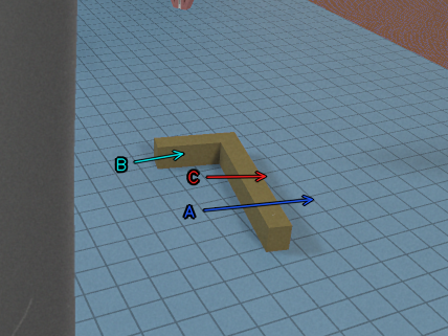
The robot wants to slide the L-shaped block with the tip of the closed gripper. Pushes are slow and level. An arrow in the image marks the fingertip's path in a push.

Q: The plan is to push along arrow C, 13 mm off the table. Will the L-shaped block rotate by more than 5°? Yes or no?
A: Yes
